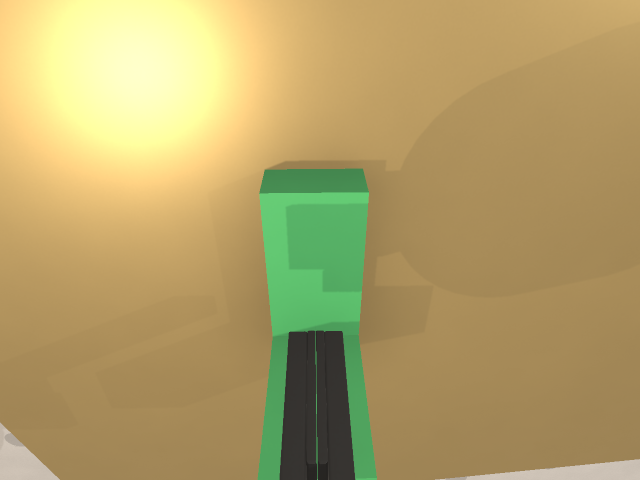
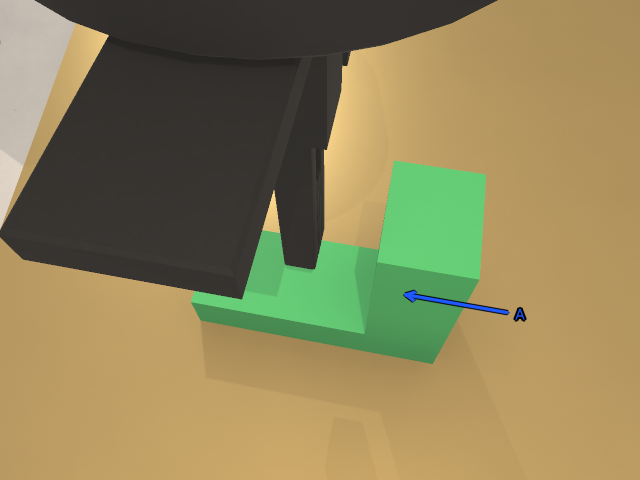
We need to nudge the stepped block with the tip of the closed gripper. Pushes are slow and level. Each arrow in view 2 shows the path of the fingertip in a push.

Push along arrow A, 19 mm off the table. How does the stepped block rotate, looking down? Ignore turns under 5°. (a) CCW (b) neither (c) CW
b
